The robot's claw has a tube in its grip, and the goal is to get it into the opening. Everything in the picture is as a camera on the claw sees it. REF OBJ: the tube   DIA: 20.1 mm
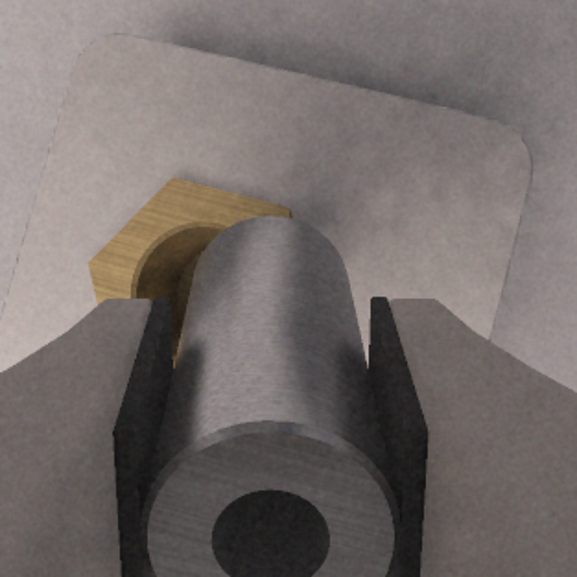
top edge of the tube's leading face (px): x=270, y=216
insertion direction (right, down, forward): [0.14, 0.11, 0.98]
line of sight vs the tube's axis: 22°
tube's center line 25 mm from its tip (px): x=270, y=382
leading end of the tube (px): x=270, y=290

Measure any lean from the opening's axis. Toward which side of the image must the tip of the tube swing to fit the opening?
Right

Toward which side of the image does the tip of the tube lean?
Left
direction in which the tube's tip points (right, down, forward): [0.00, -0.31, 0.95]
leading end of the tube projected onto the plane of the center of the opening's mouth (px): x=291, y=295
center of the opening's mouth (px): x=201, y=294

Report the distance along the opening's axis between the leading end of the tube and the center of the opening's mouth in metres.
Can't tell exactly when looking along the axis: probably 0.016 to 0.031 m. A look from the side would help.

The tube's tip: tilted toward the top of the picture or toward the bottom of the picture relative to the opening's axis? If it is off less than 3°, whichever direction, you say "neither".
up

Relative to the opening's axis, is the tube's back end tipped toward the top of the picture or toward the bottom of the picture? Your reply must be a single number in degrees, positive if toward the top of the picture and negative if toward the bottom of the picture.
-24
